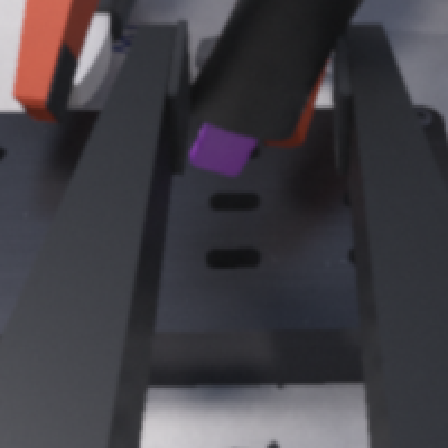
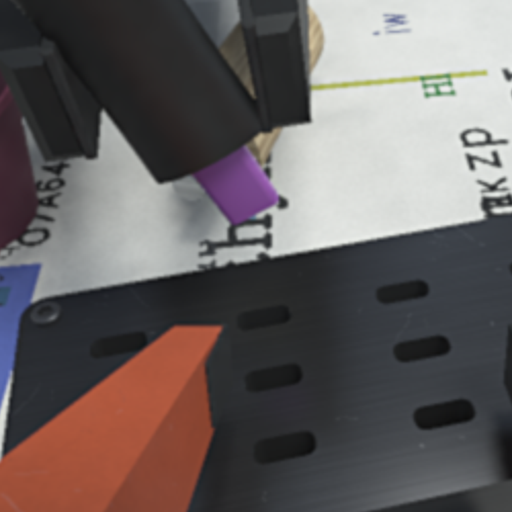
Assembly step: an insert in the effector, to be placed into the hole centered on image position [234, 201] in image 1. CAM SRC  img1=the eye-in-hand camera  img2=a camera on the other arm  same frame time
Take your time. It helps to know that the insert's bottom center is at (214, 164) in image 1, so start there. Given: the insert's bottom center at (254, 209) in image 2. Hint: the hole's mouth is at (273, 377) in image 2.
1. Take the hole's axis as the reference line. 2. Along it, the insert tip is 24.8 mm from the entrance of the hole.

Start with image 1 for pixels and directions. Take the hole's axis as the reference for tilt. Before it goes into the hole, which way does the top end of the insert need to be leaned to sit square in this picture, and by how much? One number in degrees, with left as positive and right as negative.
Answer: 21°
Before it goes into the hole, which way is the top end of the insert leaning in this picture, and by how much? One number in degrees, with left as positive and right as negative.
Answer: -21°
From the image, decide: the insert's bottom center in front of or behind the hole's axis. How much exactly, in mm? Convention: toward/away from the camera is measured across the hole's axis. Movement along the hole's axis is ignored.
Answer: in front, 15.3 mm
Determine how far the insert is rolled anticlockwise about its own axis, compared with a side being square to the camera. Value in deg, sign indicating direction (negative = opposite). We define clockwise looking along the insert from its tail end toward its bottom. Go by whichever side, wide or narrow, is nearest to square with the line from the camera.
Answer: 17
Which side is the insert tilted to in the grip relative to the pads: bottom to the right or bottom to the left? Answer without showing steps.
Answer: left
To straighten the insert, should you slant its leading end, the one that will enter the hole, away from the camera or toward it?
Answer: toward
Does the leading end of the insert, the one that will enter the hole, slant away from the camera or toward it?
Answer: away
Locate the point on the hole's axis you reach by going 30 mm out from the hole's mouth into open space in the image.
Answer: (230, 83)
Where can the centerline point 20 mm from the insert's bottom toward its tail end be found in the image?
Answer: (254, 86)
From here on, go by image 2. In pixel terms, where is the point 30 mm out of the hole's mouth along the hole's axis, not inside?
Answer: (242, 253)
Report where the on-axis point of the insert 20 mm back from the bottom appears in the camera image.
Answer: (180, 107)
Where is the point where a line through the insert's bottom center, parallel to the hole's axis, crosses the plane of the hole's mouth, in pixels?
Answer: (276, 311)
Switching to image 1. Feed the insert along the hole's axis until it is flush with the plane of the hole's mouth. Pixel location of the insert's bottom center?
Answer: (218, 262)
